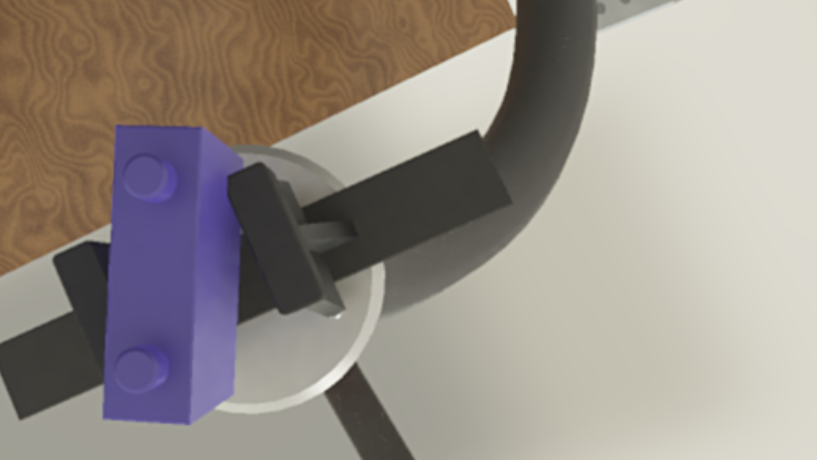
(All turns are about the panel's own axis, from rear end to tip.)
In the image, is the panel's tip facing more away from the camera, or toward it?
Toward
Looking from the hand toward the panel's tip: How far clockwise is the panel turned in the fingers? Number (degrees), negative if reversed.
-26
